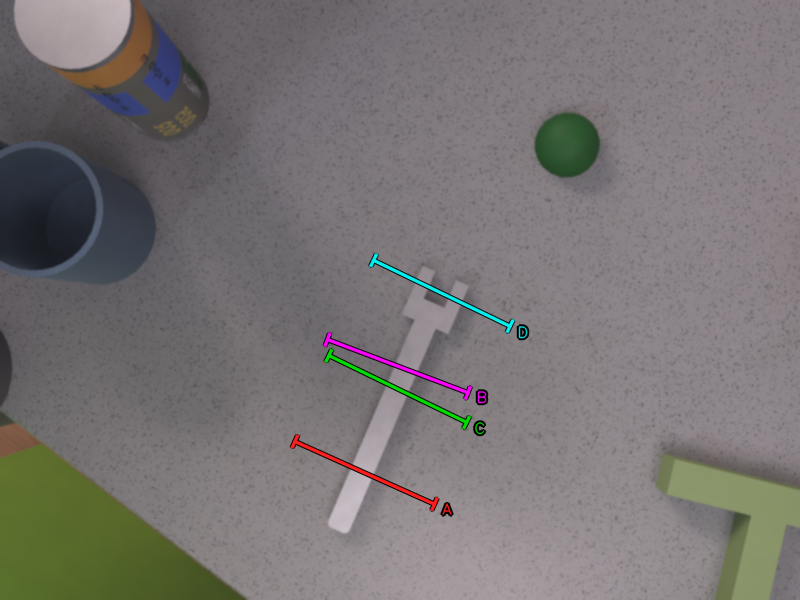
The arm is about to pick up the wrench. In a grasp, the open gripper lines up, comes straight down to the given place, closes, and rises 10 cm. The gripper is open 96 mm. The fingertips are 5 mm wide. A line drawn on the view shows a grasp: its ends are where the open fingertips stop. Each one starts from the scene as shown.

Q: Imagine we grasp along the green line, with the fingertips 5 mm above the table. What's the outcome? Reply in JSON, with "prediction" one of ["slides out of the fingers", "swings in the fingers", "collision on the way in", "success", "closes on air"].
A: {"prediction": "success"}

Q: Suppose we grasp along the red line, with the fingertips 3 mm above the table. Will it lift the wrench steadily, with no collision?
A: Yes.
